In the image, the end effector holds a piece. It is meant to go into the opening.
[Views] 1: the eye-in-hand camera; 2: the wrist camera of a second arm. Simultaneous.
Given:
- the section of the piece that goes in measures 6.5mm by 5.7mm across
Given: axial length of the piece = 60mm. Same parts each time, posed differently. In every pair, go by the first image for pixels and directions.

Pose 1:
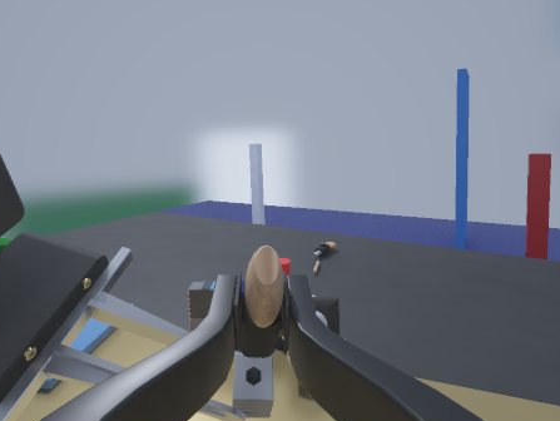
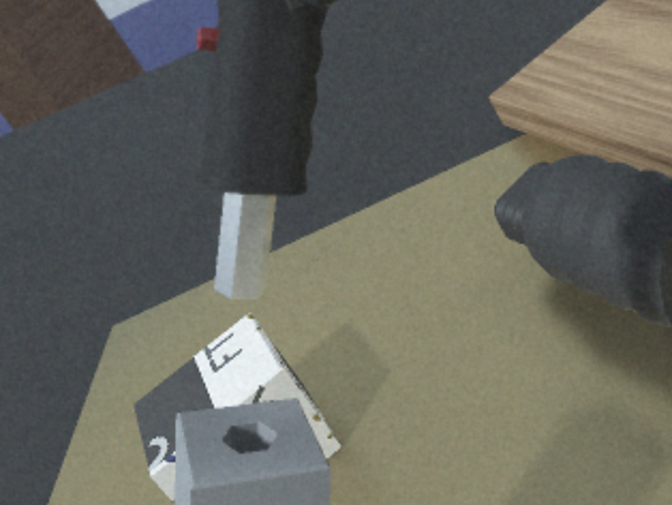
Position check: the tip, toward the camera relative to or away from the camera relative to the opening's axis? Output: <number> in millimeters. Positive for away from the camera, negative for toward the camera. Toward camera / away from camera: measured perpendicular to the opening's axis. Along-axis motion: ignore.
2
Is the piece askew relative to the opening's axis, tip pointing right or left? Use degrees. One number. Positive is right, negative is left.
-1
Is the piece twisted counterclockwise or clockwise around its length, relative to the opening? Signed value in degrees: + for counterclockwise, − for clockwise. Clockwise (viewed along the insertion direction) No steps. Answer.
0
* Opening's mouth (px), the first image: [253, 375]
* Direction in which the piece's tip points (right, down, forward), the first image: [-0.06, 0.71, 0.70]

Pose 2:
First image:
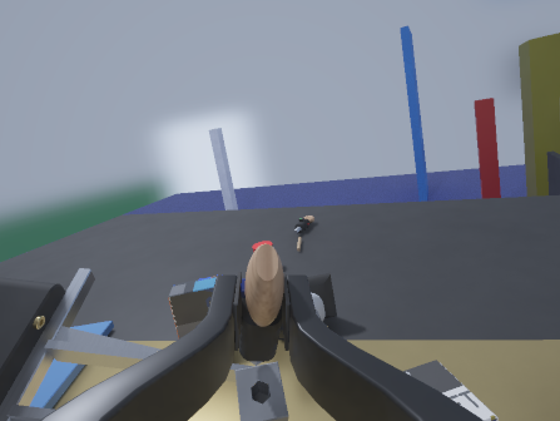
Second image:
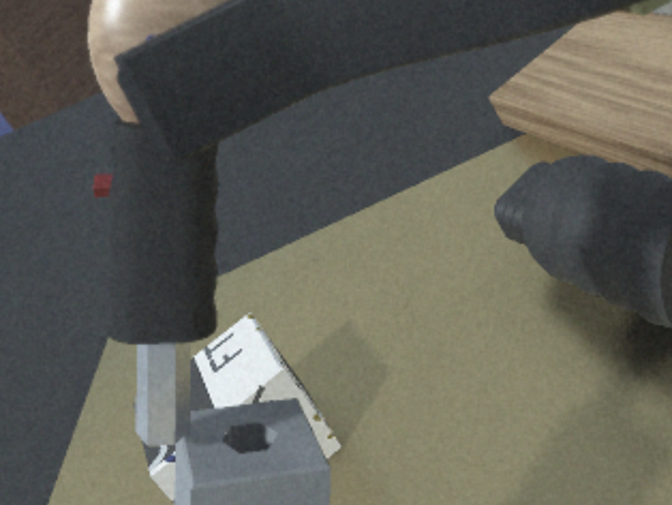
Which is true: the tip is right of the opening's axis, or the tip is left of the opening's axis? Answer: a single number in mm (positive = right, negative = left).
-1
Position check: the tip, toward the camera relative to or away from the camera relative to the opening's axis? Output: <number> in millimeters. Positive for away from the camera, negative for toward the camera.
11
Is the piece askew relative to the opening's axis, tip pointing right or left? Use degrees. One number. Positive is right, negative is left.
-3
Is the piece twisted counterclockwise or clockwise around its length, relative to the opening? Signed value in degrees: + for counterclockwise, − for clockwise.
-10
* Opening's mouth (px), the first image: [260, 392]
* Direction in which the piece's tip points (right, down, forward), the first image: [-0.05, 0.74, 0.67]

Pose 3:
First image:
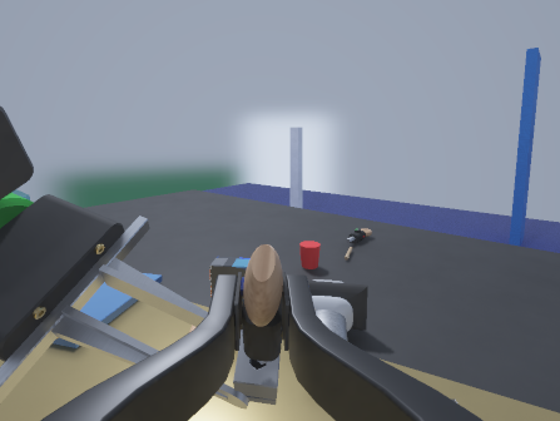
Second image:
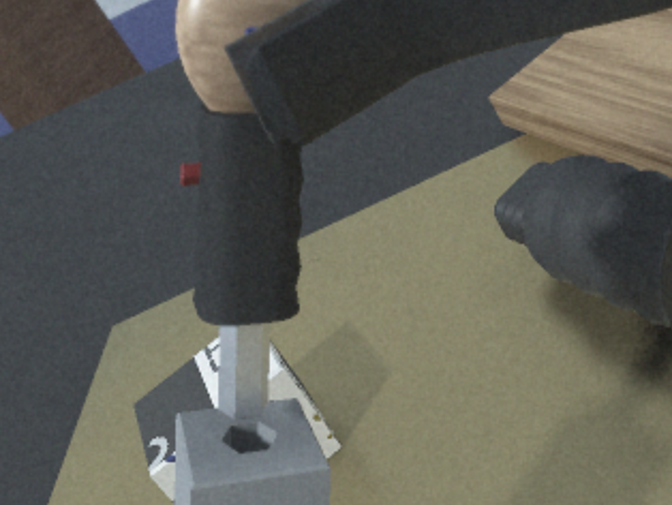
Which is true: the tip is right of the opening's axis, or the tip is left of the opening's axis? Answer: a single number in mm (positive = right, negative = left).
2
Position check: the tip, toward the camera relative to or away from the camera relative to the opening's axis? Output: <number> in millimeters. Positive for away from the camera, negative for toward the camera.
0
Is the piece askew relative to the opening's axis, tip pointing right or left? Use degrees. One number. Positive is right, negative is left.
0
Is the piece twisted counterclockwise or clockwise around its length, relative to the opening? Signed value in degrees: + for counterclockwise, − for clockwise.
0
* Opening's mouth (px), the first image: [258, 359]
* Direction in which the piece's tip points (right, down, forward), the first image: [0.00, 0.74, 0.68]
